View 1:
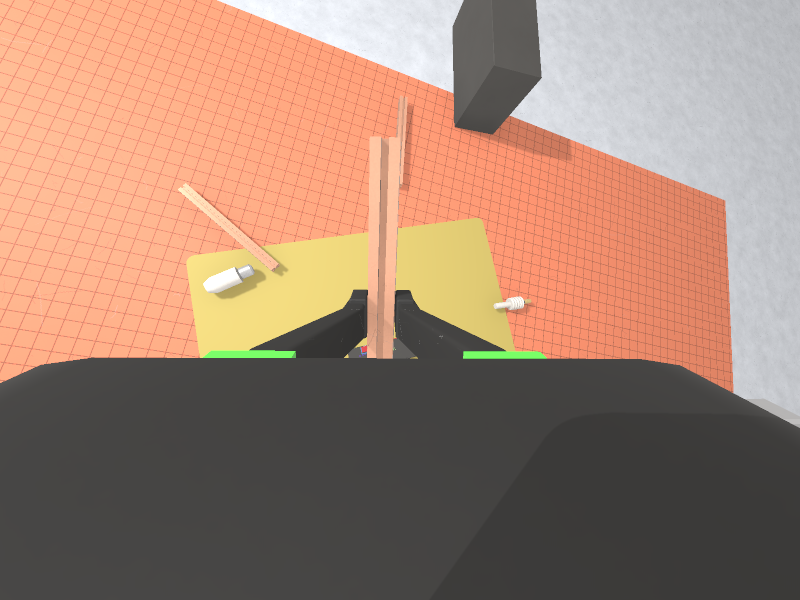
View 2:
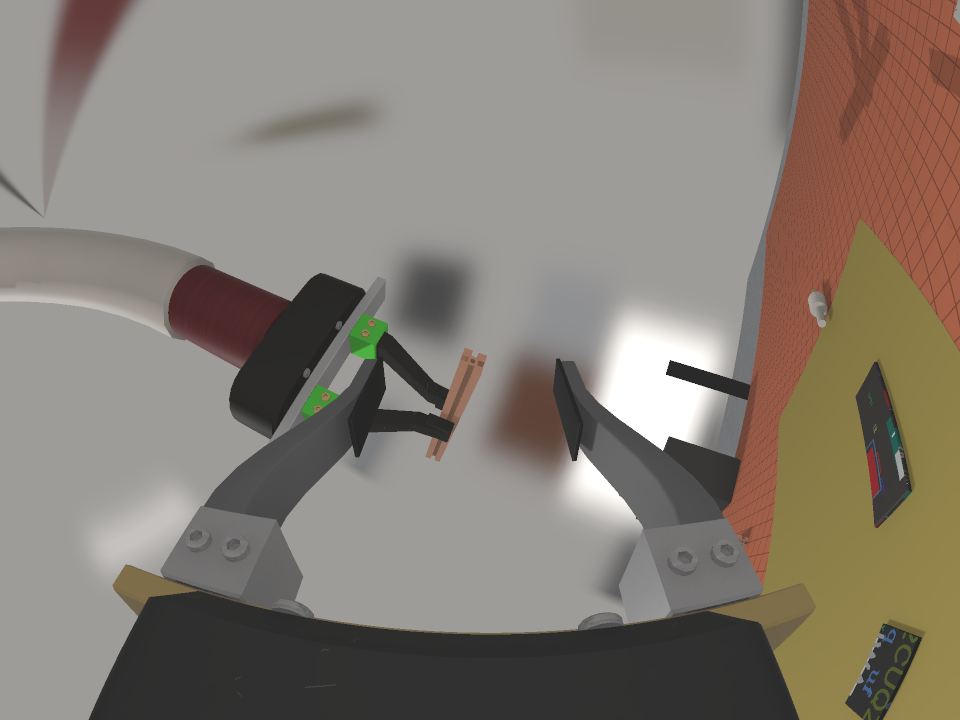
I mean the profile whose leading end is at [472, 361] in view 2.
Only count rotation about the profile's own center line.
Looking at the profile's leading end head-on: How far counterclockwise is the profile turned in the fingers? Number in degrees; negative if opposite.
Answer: 4

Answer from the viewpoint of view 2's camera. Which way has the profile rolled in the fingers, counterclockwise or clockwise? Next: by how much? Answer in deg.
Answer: 4 deg counterclockwise
